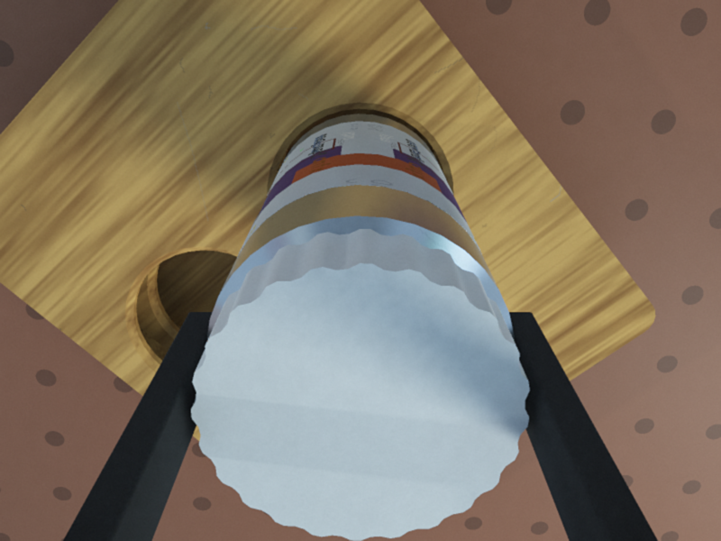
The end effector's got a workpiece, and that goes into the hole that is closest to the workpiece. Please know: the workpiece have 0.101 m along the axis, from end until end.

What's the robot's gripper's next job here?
It's lined up and straight, so slide it straight in.
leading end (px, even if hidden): [360, 197]
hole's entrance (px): [360, 198]
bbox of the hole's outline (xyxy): [274, 110, 446, 276]
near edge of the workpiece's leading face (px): [359, 120]
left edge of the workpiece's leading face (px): [284, 198]
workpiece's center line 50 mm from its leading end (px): [360, 267]
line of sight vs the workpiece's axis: 17 degrees
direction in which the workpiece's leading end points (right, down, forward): [0.00, -0.41, 0.91]
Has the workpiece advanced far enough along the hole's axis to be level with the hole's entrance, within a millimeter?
yes
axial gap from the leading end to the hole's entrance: 0.2 mm
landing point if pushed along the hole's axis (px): [360, 197]
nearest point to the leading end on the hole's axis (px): [360, 198]
